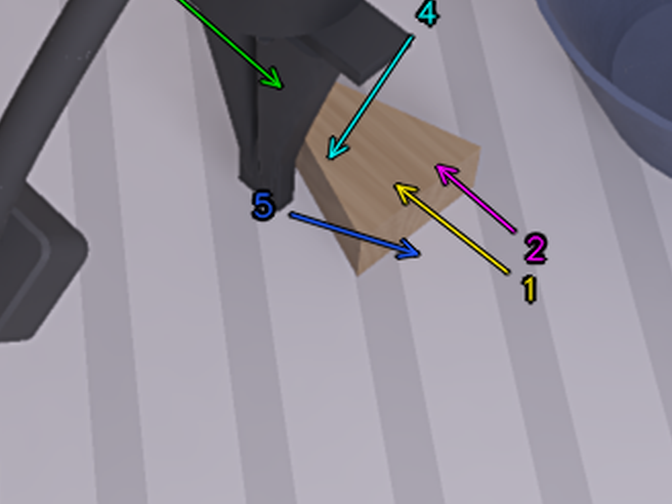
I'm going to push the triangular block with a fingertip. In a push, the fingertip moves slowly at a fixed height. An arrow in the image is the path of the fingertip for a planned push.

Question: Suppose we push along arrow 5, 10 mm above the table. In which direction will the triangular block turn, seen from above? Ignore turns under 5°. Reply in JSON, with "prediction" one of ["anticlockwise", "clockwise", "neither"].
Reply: {"prediction": "anticlockwise"}
